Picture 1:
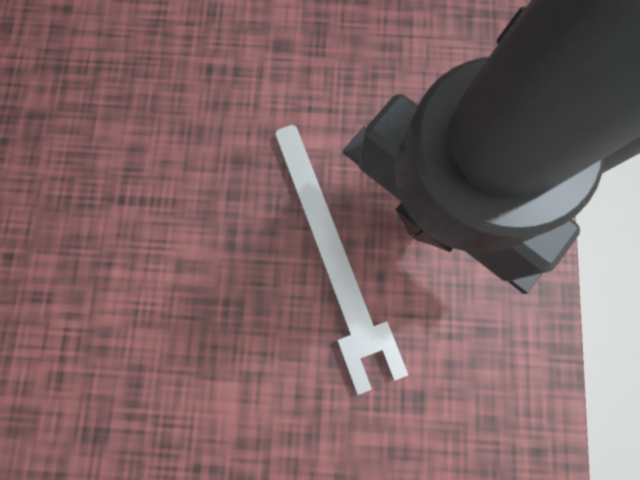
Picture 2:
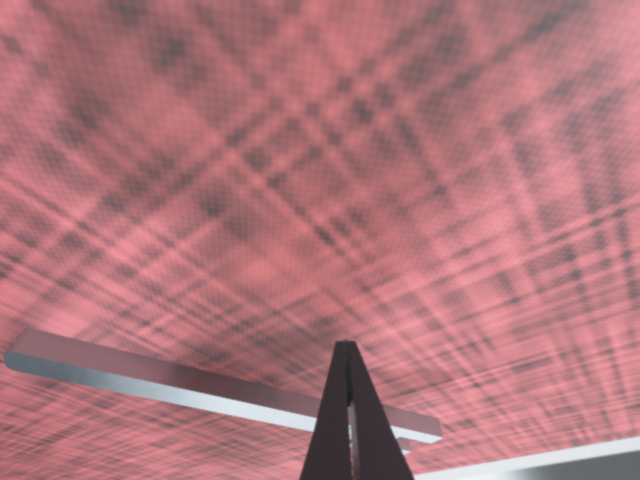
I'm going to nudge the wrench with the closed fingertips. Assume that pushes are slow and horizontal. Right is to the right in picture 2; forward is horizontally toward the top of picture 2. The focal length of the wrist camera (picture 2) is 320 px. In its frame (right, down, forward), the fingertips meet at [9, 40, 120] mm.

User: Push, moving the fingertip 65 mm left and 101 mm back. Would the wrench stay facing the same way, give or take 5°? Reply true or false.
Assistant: false
